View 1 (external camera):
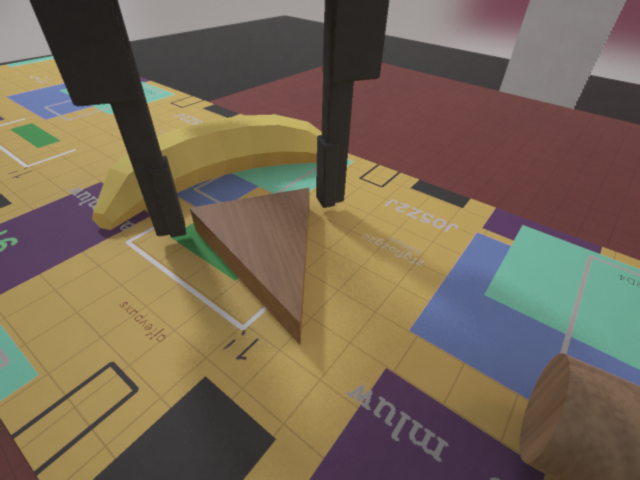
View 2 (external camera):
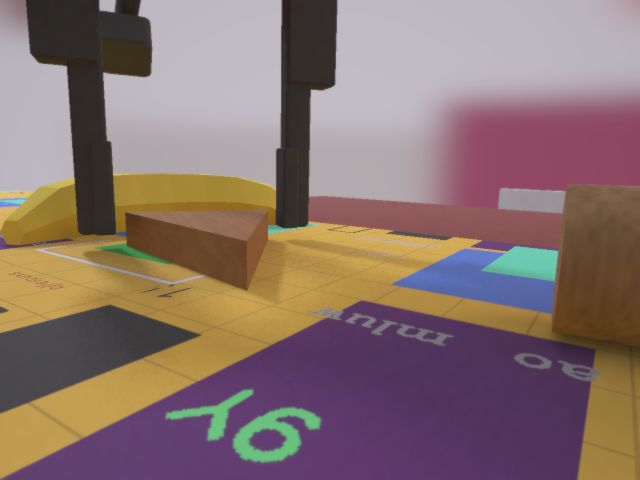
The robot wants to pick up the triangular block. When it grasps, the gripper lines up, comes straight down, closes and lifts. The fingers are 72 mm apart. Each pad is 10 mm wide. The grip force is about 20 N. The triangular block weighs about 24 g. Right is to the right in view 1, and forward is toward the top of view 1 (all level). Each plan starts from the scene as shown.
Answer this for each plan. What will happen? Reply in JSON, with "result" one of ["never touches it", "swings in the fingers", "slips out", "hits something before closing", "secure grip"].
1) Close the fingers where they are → {"result": "secure grip"}
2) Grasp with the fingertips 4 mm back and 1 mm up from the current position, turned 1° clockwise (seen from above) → {"result": "secure grip"}
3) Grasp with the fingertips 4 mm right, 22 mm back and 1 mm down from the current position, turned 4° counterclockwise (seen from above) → {"result": "secure grip"}
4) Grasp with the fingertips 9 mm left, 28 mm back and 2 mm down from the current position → {"result": "hits something before closing"}
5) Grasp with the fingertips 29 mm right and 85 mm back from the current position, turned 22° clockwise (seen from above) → {"result": "never touches it"}
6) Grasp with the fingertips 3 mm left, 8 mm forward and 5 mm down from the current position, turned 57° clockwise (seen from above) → {"result": "hits something before closing"}
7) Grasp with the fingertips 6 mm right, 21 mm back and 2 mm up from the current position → {"result": "secure grip"}
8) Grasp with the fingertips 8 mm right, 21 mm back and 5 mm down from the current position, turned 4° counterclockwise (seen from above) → {"result": "secure grip"}
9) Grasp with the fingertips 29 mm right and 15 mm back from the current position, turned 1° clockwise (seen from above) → {"result": "hits something before closing"}
